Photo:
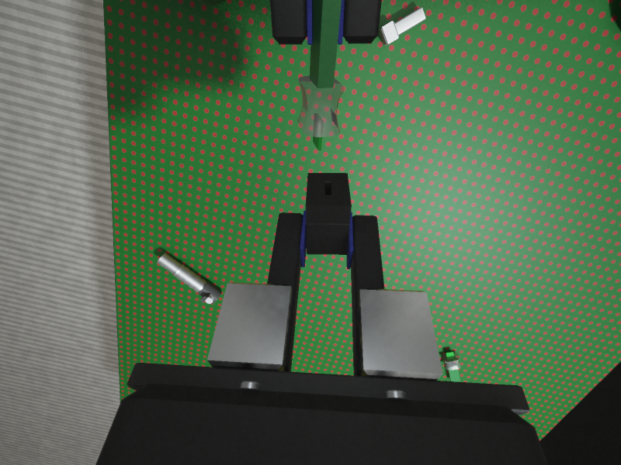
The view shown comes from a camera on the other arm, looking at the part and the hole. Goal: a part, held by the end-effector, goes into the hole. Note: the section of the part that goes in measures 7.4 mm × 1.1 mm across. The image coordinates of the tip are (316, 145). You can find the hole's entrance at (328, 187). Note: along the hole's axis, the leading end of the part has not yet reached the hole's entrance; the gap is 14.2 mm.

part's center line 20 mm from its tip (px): (320, 84)
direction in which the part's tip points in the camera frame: [-0.05, 0.75, 0.65]
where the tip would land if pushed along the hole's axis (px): (316, 181)
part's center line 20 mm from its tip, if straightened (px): (317, 84)
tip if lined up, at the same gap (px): (329, 151)

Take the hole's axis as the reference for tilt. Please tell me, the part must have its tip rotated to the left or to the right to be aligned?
To the right.

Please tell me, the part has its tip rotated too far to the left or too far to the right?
Too far to the left.

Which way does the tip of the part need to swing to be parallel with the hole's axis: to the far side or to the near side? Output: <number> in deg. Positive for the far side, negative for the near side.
0

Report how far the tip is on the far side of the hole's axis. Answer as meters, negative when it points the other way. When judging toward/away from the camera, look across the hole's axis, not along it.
+0.0047

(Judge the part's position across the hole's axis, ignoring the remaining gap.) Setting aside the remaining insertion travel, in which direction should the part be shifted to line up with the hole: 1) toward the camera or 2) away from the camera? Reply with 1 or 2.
1

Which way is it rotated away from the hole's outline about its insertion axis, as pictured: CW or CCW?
CCW

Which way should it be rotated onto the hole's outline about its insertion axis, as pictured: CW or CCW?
CW

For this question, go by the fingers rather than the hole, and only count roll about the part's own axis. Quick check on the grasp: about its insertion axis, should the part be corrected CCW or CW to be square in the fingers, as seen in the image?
CW

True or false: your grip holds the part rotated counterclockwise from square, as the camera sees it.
True
